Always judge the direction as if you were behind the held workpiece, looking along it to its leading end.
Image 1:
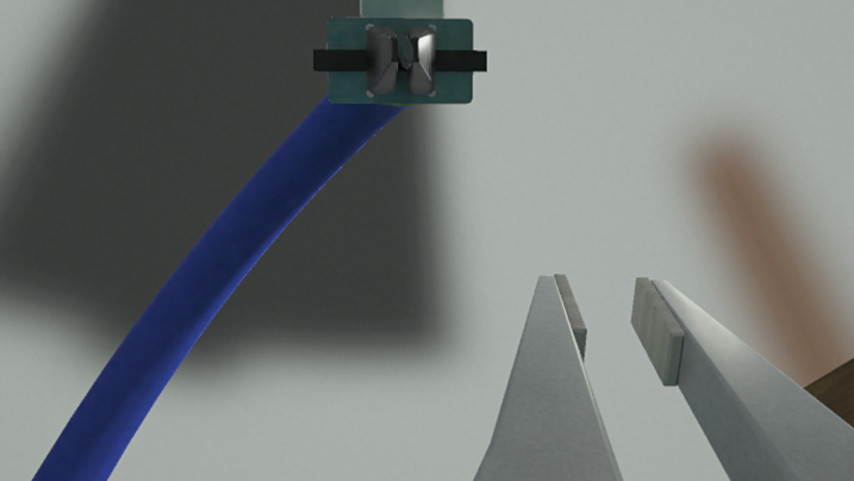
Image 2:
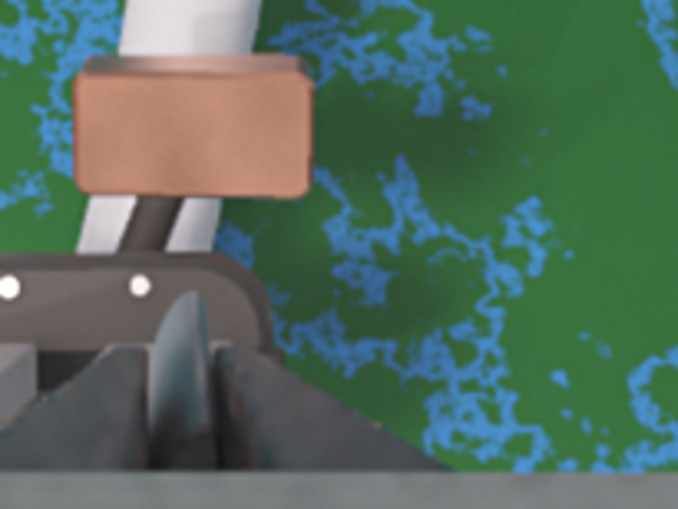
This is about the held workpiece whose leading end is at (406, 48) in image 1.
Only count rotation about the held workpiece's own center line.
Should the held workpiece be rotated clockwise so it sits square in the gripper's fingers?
No
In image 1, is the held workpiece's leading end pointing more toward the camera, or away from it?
Toward
